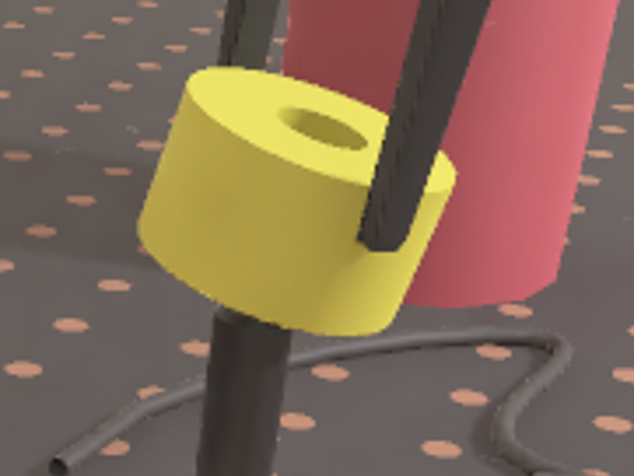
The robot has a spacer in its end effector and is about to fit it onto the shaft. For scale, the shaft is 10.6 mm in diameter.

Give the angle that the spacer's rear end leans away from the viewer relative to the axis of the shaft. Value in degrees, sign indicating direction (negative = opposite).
-2

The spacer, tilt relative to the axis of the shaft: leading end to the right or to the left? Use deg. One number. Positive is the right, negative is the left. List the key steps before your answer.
Leading end at x=265, y=269
10 mm back along its center line: x=295, y=195
If it were straight, that would be at x=276, y=190
The difference has a component of 19.9 px to the right
At about 8.14 px/mm, that's 19.9 / 8.14 = 2.4 mm
Its rear end leans asin(2.4 / 10) = 14° that way, so its leading end points to the left
Answer: -14

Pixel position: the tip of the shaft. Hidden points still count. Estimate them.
x=255, y=307

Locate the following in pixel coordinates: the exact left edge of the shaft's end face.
x=221, y=304

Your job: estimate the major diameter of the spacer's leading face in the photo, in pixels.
272 px

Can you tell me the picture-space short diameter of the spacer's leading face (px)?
93 px

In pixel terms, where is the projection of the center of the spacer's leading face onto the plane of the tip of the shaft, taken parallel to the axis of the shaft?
x=259, y=317

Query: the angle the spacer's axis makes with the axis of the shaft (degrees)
14°
